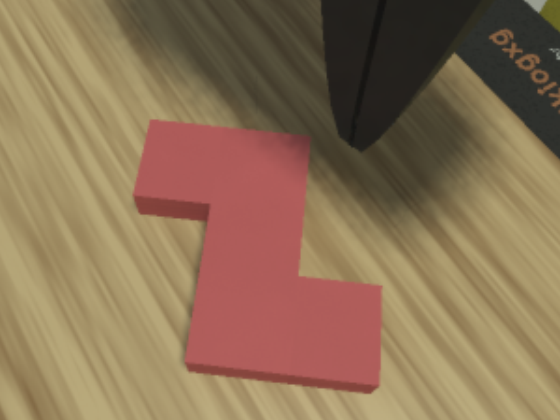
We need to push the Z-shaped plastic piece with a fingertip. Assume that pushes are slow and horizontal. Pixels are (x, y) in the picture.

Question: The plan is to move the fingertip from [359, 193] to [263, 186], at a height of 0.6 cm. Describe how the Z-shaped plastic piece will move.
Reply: It slides, and turns counterclockwise by about 20° (seen from above).
